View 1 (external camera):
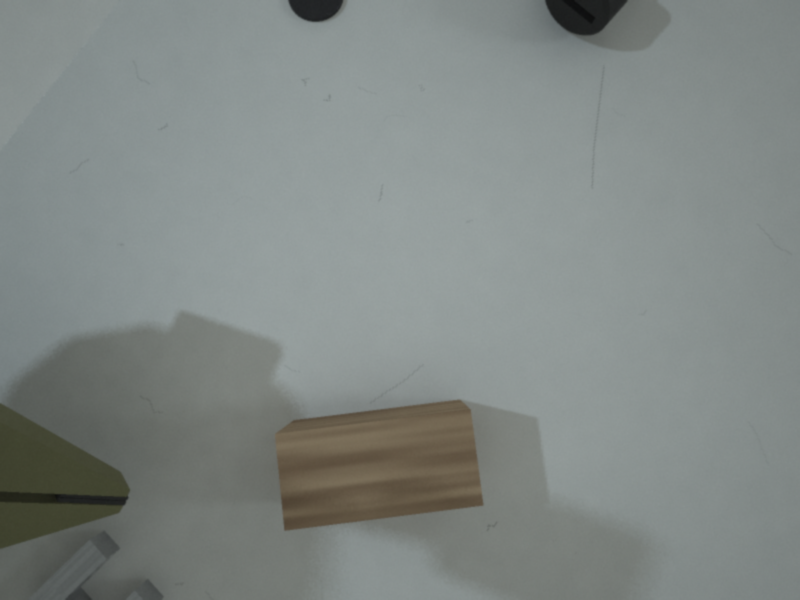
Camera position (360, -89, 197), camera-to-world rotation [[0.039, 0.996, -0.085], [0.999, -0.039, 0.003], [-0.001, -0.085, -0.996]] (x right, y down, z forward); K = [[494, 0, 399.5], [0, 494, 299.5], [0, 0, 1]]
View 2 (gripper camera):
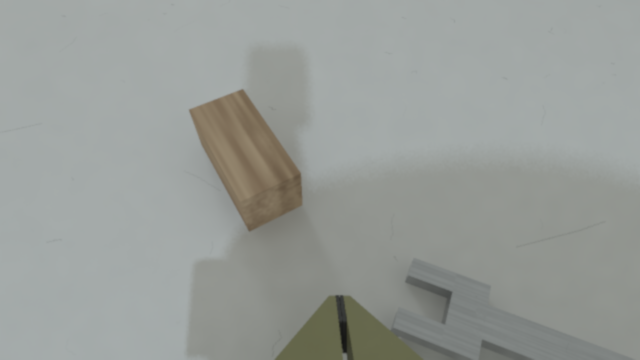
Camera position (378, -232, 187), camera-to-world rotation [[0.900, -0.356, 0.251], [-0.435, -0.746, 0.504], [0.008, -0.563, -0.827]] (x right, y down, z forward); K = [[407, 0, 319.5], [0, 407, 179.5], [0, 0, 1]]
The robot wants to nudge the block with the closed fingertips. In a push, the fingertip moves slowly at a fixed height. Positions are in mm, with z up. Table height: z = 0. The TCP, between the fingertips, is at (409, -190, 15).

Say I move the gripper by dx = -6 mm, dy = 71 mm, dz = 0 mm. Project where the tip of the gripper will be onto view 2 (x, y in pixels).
(263, 186)

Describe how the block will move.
It slides along with almost no turn.

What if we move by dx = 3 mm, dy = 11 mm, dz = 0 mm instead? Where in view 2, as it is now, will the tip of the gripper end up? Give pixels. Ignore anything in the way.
(334, 283)

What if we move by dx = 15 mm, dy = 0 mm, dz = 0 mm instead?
(371, 293)

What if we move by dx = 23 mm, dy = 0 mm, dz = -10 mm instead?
(383, 293)
